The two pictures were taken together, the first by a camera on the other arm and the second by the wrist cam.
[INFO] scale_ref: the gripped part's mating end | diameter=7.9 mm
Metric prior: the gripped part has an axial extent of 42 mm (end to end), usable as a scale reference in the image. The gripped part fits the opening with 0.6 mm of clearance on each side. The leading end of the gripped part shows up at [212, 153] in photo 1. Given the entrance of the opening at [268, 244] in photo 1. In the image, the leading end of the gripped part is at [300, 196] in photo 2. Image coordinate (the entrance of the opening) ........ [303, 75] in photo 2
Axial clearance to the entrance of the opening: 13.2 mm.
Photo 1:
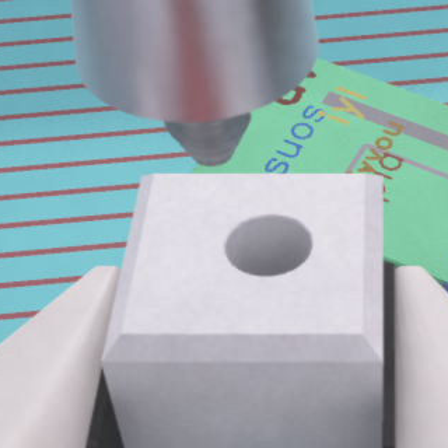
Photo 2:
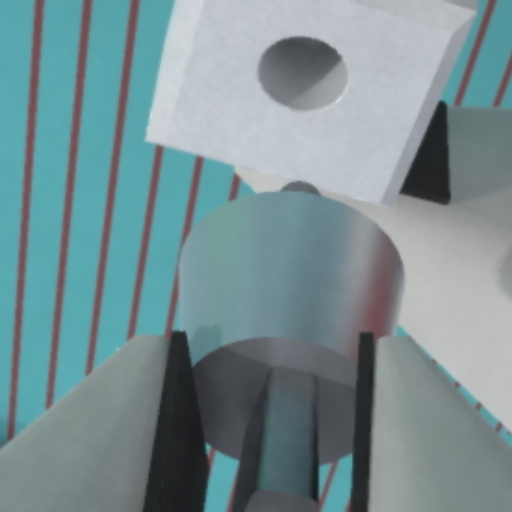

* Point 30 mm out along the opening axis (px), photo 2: [282, 282]
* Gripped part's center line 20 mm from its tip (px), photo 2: [286, 343]
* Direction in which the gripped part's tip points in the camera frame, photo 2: [-0.01, -0.76, 0.65]
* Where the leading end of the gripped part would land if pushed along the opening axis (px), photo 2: [308, 111]
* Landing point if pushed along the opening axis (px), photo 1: [226, 255]
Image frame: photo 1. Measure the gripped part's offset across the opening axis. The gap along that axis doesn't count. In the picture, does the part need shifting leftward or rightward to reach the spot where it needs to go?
It needs shifting rightward.
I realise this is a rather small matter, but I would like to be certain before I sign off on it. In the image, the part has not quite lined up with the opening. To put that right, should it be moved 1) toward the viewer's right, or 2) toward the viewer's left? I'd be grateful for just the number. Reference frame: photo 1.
1
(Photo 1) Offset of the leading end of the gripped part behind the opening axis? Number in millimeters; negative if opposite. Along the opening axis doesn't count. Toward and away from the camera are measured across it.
-1.0
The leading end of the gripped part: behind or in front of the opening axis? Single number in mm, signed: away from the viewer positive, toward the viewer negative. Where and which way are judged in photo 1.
-1.0
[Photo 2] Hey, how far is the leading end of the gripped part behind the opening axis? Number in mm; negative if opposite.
4.4
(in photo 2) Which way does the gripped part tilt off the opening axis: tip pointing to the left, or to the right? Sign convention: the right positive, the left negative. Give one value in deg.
0.0
